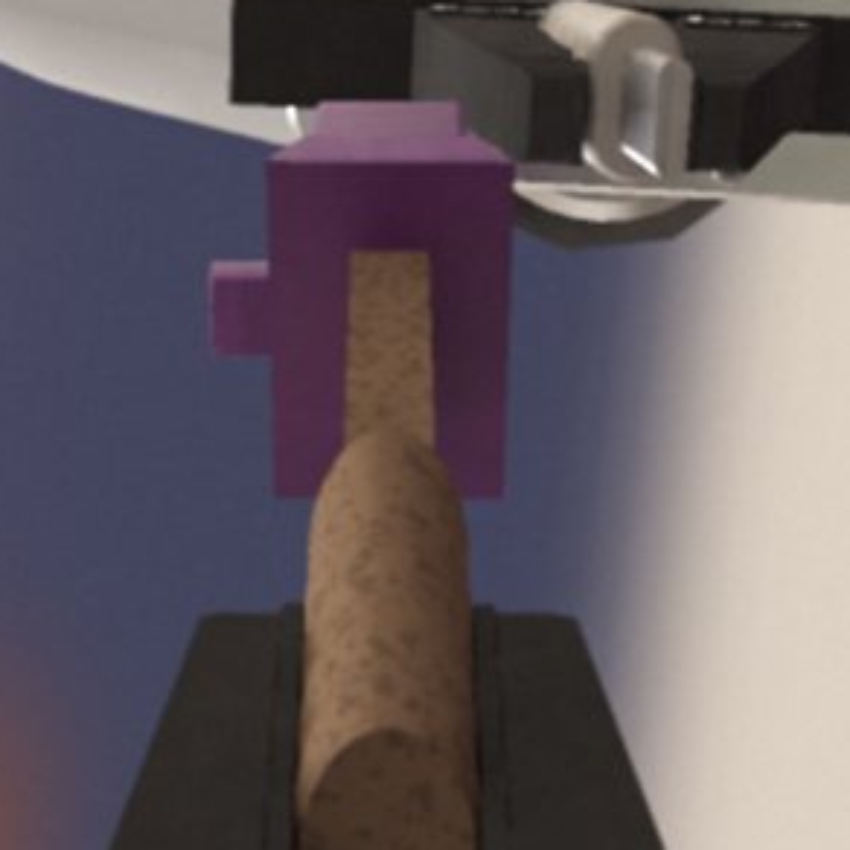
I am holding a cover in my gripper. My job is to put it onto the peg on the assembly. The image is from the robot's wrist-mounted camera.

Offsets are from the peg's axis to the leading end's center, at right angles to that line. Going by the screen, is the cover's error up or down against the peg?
The error is down on the screen.
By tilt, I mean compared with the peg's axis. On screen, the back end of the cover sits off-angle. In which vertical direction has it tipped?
Down
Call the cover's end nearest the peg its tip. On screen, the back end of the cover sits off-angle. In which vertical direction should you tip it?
Up
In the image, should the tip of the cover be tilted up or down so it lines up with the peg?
down
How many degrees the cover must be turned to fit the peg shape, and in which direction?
2.2° clockwise
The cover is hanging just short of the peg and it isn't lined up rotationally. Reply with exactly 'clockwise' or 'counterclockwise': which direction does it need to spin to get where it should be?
clockwise
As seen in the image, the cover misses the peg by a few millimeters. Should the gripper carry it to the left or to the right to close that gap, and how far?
To the right, 24.0 mm
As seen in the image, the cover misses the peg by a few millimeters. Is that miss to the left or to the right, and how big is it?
To the left, 24.0 mm
